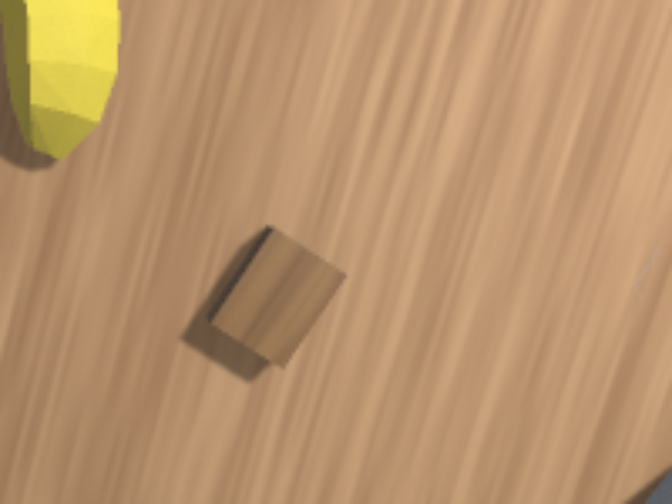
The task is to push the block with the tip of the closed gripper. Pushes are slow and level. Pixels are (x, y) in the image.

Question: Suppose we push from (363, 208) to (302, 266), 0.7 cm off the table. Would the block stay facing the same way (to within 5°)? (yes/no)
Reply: yes
